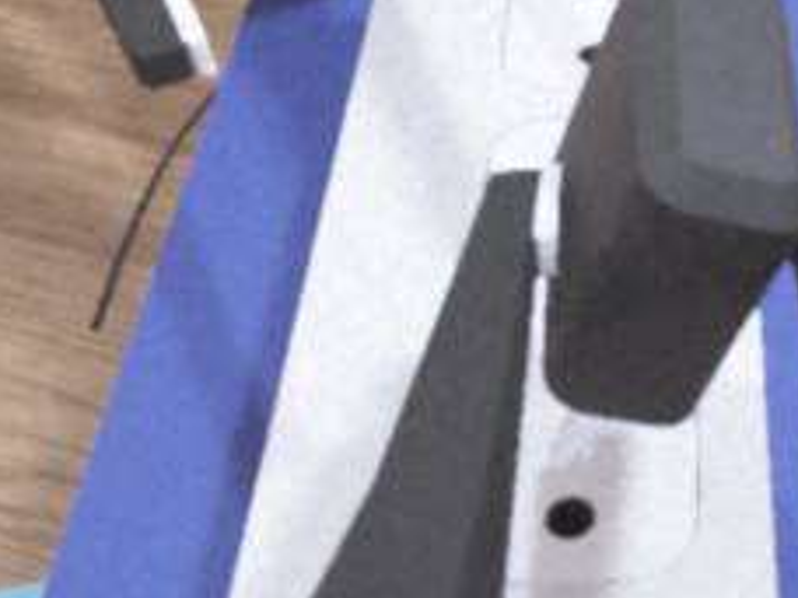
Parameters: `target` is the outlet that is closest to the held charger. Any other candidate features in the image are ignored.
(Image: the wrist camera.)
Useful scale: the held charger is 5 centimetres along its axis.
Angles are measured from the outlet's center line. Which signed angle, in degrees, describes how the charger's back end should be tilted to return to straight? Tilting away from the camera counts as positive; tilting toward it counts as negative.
+5°
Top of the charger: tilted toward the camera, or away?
Toward
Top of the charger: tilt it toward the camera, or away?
Away
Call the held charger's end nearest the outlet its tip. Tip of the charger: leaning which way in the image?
Left
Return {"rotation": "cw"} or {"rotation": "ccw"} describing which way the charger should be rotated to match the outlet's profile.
{"rotation": "cw"}
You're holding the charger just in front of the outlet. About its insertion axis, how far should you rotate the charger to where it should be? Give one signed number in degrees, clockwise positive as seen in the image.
+2°
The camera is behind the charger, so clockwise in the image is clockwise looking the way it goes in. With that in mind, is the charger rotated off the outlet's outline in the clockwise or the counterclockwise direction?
It's rotated off in the counterclockwise direction.
